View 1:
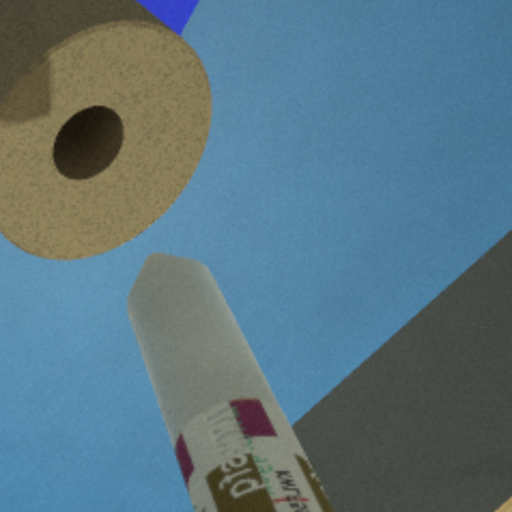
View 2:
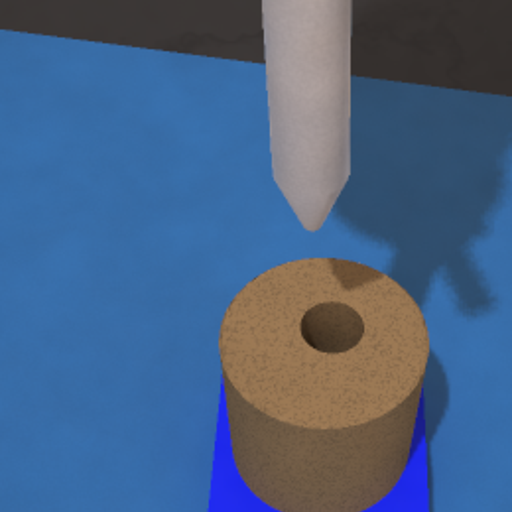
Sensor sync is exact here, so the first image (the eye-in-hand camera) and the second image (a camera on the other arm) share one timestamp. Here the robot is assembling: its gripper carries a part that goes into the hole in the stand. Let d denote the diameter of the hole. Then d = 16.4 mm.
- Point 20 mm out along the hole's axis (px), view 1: (113, 180)
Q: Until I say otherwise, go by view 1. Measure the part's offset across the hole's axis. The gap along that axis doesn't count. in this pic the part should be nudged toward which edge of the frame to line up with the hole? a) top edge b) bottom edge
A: a
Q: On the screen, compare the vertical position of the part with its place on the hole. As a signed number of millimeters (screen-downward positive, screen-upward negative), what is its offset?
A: +6.5 mm
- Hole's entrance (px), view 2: (332, 327)
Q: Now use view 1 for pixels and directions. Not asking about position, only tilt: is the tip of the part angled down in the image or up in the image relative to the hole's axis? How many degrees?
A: 0.2° down
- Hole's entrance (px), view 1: (88, 144)
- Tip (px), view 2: (312, 225)
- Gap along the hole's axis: 43.5 mm
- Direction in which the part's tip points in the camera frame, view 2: [-0.05, 0.67, 0.74]
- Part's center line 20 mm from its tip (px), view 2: (310, 147)
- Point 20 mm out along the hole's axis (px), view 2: (334, 277)
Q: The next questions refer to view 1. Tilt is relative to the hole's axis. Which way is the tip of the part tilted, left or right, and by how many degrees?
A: Right, 7.5 degrees
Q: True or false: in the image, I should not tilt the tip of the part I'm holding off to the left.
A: False
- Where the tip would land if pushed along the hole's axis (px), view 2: (310, 342)
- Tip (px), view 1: (154, 261)
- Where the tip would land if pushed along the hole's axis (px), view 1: (94, 172)
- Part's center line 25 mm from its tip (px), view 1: (182, 328)
